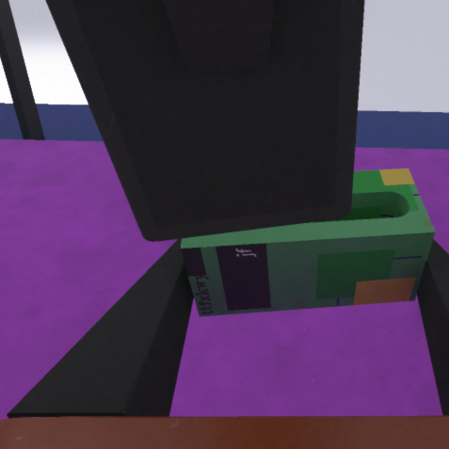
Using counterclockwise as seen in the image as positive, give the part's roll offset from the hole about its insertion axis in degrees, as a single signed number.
3
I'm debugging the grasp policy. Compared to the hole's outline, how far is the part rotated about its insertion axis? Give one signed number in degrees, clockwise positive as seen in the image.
-3°
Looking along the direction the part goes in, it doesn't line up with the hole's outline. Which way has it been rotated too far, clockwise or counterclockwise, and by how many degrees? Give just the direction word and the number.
counterclockwise 3
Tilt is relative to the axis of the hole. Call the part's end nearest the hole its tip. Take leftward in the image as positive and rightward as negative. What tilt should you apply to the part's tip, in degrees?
2°
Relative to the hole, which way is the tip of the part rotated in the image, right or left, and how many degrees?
Right, 2 degrees
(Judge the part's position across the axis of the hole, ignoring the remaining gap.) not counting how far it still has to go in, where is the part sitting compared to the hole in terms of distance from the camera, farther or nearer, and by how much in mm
nearer, 26.5 mm
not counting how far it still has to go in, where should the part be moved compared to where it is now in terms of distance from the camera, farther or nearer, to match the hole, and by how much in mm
farther, 26.5 mm
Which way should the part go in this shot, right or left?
It should go right.
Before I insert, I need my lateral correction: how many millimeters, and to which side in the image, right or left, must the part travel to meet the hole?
22.1 mm, right
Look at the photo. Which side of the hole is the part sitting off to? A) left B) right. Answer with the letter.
A
